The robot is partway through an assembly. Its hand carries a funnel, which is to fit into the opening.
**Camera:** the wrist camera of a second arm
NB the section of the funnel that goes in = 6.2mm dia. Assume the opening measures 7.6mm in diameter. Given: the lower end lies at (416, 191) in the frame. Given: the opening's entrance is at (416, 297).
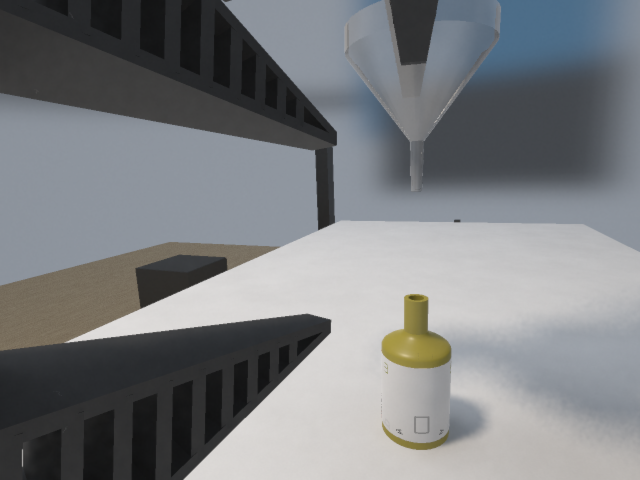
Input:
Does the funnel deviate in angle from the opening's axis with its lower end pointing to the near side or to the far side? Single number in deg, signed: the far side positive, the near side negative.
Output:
0
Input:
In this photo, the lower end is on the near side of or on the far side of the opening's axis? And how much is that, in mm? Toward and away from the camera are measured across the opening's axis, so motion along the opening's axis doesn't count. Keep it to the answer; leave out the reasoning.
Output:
Far side, 0.2 mm
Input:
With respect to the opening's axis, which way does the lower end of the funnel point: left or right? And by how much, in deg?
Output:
0°
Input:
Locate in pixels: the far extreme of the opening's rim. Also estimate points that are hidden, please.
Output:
(416, 295)
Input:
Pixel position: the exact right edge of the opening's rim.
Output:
(424, 298)
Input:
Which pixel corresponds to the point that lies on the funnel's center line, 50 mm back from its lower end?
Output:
(417, 76)
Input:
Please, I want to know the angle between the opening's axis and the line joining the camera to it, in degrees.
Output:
71°
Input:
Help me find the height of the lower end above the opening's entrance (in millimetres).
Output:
52.0 mm
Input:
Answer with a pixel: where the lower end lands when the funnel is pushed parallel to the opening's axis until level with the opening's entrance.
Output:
(415, 297)
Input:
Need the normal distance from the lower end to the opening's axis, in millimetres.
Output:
0.5 mm
